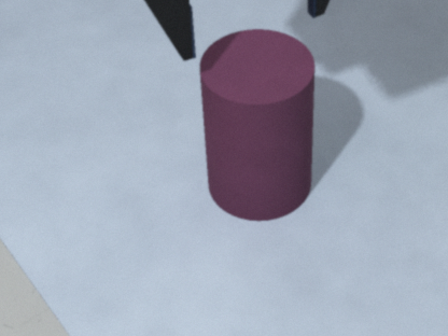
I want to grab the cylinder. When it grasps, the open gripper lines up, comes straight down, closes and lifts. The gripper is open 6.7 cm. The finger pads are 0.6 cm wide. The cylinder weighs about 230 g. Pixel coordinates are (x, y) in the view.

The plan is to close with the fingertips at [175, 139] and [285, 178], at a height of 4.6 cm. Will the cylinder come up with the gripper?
No.
